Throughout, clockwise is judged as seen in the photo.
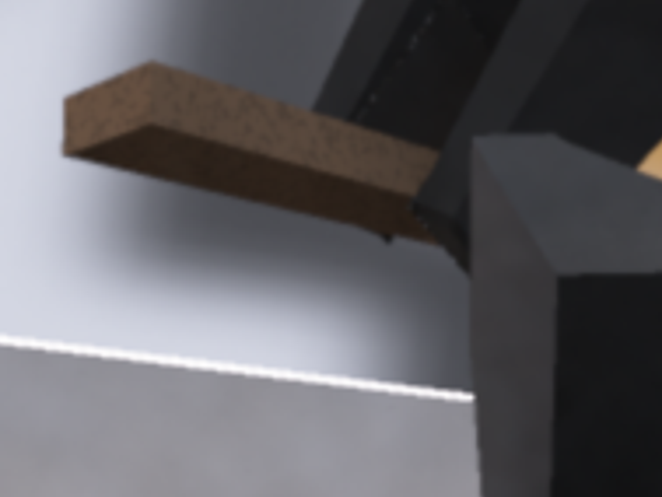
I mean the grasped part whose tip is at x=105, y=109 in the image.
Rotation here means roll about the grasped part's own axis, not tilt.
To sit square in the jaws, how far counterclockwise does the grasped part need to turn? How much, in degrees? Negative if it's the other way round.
-28
